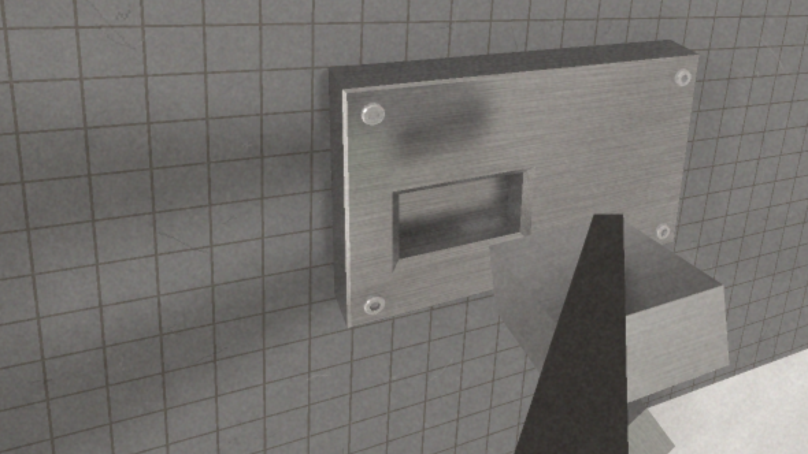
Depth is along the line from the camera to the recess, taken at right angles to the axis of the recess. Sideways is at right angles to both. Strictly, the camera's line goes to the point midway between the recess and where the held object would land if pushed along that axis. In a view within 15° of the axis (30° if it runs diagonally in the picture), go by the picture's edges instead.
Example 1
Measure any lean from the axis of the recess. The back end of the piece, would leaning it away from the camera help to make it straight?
Yes
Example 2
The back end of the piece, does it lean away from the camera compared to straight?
No
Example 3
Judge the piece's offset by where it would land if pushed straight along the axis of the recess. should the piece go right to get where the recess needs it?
no
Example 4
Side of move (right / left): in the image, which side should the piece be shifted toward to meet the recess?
Left
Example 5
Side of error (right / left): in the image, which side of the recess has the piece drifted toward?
Right
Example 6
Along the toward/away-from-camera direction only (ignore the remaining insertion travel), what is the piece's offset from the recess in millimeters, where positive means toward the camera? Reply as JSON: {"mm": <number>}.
{"mm": 2.7}
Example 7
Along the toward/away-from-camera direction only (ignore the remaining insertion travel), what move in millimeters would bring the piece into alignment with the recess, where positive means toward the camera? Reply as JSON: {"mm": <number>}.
{"mm": -2.7}
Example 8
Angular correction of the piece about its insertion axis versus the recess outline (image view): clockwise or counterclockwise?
clockwise
